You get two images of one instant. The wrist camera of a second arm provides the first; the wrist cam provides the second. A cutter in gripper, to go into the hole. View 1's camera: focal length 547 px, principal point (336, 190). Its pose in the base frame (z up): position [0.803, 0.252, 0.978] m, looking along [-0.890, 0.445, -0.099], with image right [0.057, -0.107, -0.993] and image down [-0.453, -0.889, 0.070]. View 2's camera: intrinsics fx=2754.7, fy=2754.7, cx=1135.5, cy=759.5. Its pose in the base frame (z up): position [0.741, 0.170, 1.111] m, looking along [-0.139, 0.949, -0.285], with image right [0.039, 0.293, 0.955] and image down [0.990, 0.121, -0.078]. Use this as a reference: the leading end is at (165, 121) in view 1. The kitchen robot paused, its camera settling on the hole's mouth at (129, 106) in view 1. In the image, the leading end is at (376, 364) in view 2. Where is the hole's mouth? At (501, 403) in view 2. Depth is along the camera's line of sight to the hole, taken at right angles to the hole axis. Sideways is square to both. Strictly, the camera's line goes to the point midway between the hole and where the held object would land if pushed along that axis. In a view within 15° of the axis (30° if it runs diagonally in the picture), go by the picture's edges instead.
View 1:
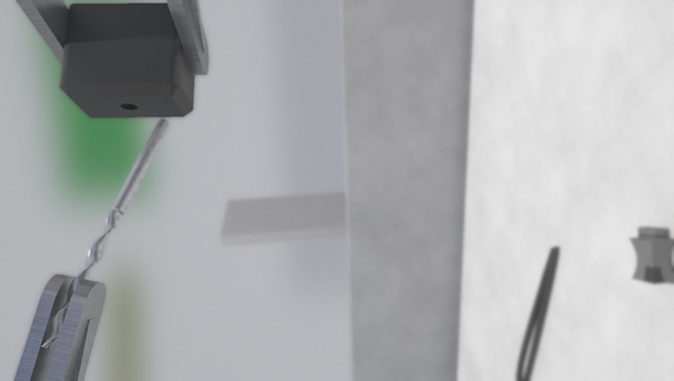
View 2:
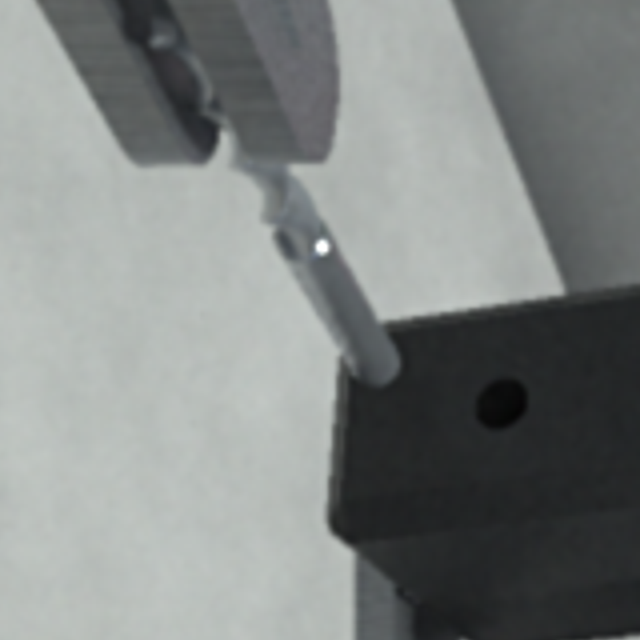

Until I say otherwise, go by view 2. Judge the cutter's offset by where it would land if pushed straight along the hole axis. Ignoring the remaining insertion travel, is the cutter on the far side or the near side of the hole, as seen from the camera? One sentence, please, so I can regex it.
It is on the far side.

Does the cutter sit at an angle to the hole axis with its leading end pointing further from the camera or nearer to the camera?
further

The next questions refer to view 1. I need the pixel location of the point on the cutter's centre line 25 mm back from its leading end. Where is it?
(120, 206)

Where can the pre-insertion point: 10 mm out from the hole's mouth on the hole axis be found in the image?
(126, 144)

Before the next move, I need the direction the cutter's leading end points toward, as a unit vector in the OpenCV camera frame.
[0.28, -0.85, 0.43]

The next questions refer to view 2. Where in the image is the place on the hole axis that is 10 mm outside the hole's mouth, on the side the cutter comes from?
(436, 337)

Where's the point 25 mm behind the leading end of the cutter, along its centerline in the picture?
(304, 242)

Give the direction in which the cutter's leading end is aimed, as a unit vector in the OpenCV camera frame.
[-0.10, 0.16, 0.98]

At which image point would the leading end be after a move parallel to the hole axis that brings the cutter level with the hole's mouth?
(395, 383)

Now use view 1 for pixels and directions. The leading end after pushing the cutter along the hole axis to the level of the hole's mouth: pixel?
(165, 111)

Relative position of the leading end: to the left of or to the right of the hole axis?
right

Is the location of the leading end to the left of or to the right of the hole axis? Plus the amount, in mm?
8.8 mm right
